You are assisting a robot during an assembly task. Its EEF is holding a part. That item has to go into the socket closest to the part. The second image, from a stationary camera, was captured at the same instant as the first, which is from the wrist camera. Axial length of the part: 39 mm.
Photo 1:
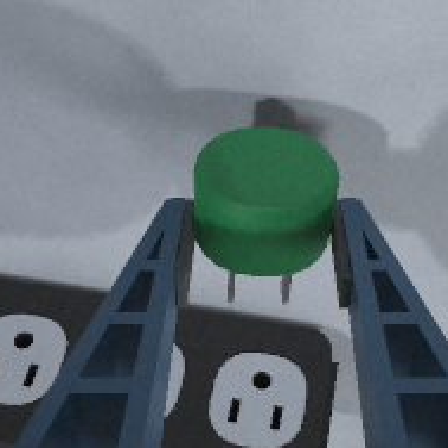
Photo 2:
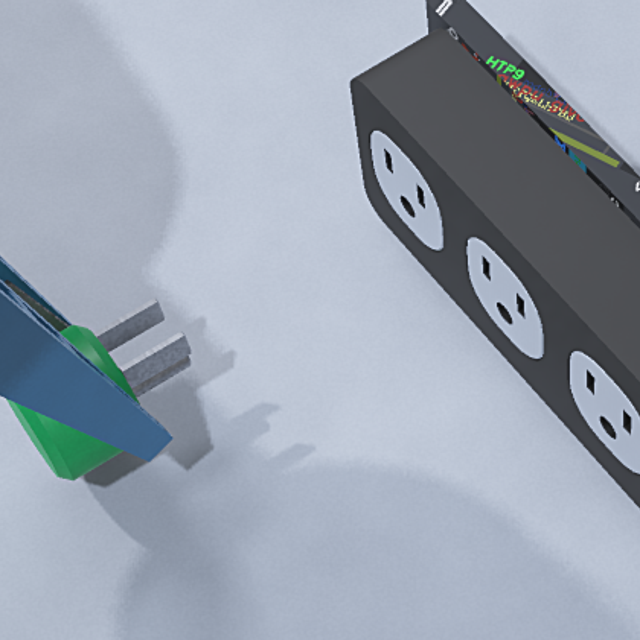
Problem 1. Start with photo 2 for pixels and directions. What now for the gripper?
Tilt the part's rear end 2° toward the viewer, pivoting on its leading end. Twist it 10° clockwise, as seen from its rear end. Shift the part 1.7 mm toward the top of the picture and 0.7 mm toward the viewer. Then push it straight in.

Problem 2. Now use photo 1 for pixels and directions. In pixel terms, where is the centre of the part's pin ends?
(257, 274)

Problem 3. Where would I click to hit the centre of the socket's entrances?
(258, 398)

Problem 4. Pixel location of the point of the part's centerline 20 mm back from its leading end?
(262, 222)

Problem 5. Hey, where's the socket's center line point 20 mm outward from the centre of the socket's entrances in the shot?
(259, 366)

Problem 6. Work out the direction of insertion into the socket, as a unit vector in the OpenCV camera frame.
[-0.01, 0.62, 0.78]

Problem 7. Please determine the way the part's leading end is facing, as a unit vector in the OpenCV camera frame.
[-0.06, 0.63, 0.77]

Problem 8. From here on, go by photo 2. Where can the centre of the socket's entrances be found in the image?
(406, 191)

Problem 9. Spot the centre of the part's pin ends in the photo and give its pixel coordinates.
(180, 339)

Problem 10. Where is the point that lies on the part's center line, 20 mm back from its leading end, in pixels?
(101, 385)

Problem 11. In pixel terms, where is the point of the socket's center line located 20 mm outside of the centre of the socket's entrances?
(335, 235)

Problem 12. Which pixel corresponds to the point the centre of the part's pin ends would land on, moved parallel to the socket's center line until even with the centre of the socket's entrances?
(409, 198)

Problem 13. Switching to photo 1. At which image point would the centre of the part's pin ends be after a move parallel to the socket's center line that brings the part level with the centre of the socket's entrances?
(255, 392)
